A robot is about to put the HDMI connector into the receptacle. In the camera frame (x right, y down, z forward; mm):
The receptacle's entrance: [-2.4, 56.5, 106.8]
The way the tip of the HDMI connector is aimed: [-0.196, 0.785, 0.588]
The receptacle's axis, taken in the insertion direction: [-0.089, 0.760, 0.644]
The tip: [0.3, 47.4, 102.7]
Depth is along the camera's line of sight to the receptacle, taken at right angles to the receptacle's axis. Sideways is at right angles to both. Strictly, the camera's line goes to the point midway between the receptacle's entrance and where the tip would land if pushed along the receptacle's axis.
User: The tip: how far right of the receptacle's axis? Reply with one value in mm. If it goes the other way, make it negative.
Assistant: 1
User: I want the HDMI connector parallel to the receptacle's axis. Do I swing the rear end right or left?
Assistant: Left
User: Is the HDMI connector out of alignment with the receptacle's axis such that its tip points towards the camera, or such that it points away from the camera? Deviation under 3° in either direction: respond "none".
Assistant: Towards
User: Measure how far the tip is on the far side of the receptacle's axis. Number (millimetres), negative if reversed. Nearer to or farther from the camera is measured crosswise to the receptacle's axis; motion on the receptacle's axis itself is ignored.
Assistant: 3
